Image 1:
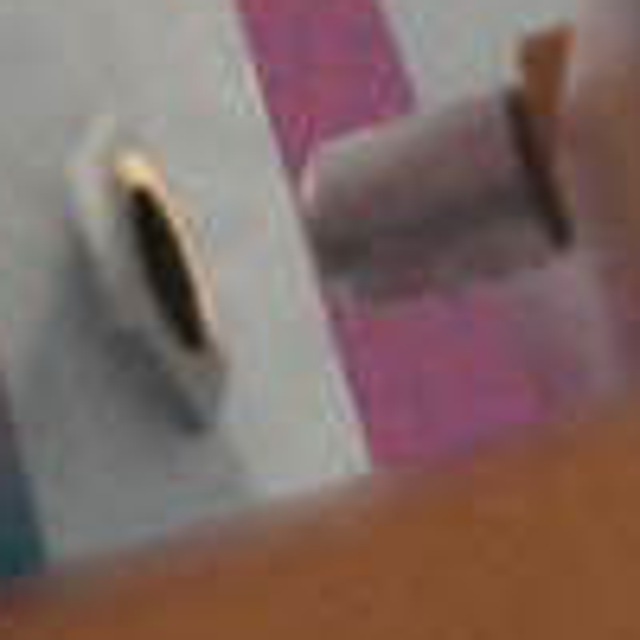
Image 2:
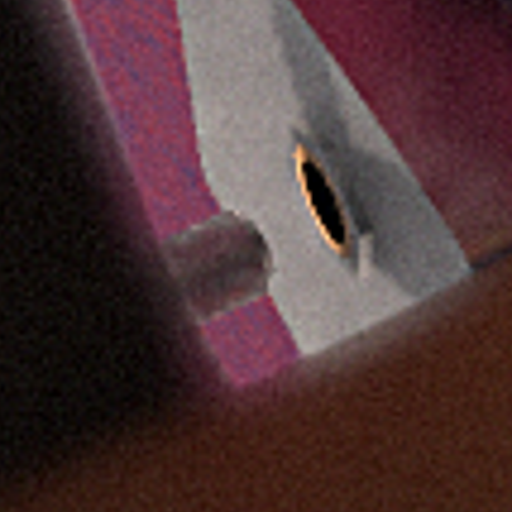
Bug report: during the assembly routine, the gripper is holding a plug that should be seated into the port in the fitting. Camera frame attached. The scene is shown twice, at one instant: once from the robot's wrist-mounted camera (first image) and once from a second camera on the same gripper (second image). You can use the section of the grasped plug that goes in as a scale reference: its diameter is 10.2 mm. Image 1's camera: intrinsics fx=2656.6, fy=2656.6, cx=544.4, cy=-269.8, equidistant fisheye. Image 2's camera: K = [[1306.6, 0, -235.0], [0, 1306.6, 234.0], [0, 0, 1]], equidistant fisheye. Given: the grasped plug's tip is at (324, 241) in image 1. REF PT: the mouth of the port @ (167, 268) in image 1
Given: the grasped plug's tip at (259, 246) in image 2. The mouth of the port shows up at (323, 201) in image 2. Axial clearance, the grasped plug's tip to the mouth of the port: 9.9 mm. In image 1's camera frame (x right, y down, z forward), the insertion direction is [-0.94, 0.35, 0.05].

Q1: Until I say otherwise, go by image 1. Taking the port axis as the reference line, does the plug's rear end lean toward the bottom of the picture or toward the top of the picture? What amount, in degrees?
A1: 0.9 deg down
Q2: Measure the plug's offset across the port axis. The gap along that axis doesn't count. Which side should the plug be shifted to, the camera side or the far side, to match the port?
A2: The far side, 3.7 mm.
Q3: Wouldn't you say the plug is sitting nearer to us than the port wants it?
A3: Yes
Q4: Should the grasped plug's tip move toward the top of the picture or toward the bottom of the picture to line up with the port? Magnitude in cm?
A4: 0.15 cm up
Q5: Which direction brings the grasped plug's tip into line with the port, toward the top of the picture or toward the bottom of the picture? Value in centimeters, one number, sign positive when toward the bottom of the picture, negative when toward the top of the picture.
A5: -0.15
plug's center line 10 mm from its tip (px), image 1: (494, 185)
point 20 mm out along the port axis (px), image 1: (495, 153)
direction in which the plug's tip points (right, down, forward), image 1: [-0.94, 0.34, 0.09]
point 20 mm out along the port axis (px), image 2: (168, 271)
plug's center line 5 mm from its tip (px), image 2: (219, 264)
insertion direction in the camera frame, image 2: [0.91, -0.39, -0.14]
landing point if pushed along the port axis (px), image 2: (336, 211)
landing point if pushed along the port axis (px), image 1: (160, 297)
